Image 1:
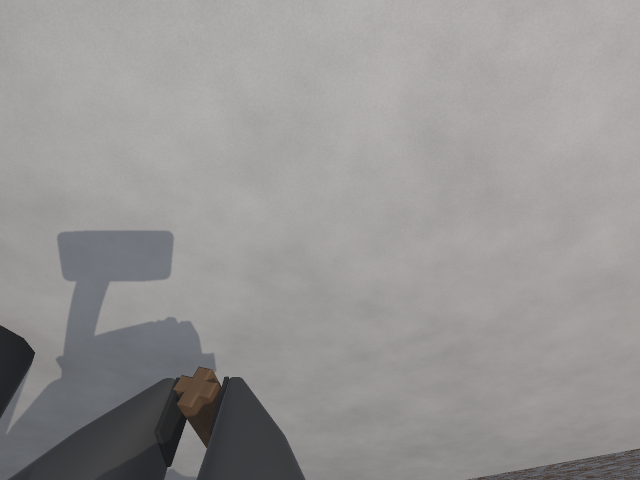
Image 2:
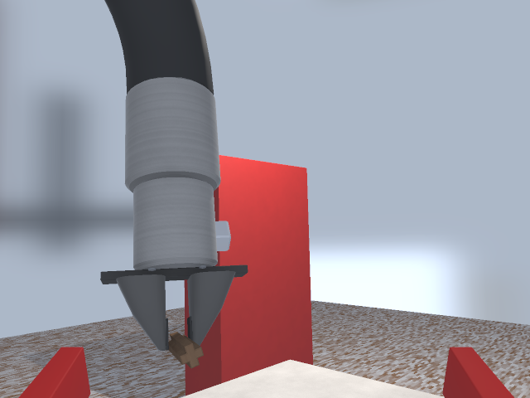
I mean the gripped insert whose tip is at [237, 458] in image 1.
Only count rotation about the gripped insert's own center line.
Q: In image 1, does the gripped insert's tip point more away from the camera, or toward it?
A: away
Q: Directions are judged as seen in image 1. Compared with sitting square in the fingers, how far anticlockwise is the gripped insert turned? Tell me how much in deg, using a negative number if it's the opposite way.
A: -17
